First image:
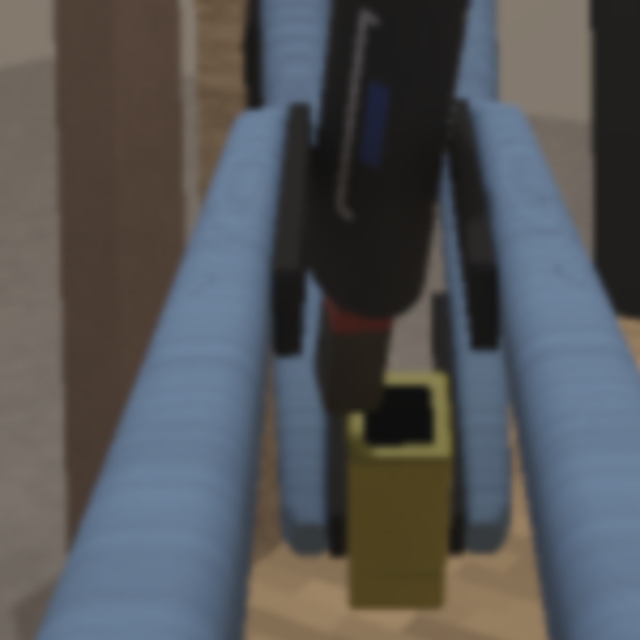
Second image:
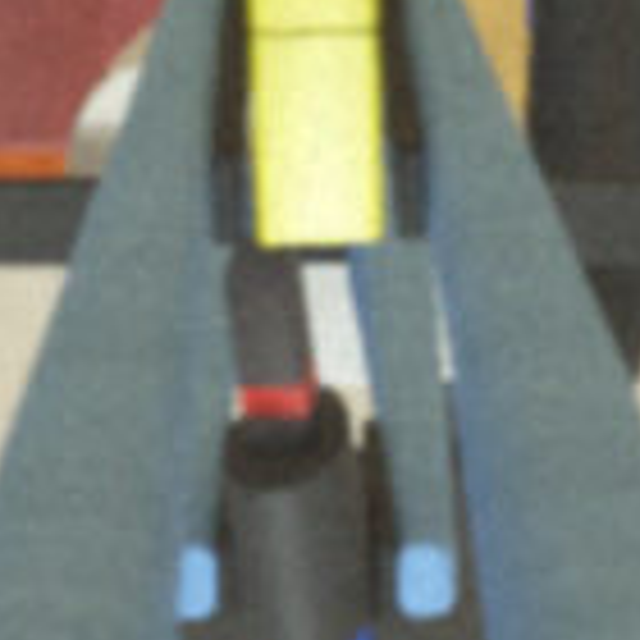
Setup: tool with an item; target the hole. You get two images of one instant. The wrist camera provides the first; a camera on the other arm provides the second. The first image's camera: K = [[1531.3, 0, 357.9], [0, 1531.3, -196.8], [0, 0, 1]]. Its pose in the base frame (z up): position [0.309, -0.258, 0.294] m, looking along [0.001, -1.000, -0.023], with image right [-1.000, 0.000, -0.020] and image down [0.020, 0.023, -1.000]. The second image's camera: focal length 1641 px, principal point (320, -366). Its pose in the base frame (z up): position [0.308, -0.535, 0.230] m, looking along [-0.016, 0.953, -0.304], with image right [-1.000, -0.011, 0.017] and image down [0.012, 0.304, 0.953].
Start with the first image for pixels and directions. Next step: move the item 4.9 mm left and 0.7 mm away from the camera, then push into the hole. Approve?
No. That move goes the wrong way. Tilt the item's rear end 6 degrees left and 7 degrees towards the camera, pivoting on its tip. Twist it 12 degrees clockwise, as seen from its rear end. Move the item 4.9 mm right and 0.7 mm away from the camera. Then guide it straight in.
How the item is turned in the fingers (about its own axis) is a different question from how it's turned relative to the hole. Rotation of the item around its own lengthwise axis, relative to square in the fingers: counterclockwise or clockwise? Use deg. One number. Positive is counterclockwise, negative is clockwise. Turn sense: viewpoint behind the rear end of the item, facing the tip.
12
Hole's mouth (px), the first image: (398, 414)
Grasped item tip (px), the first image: (344, 398)
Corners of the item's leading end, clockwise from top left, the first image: (319, 383), (360, 380), (370, 413), (328, 417)
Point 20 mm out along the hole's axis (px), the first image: (402, 265)
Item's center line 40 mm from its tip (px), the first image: (396, 28)
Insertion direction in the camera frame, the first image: [0.00, 0.85, 0.53]
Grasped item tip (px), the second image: (258, 243)
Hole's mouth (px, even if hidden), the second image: (319, 209)
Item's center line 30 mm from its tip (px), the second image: (309, 587)
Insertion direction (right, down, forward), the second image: [-0.03, -0.97, -0.23]
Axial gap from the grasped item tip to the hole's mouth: 3.2 mm
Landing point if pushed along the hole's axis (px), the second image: (257, 207)
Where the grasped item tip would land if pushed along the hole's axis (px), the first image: (345, 420)
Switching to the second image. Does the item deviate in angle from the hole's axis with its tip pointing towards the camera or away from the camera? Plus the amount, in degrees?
Away, 7 degrees
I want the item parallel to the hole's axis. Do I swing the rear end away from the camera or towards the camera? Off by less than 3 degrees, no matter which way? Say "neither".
Away
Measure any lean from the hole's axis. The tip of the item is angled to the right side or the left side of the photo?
It is angled to the left side.
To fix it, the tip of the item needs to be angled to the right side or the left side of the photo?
It needs to be angled to the right side.
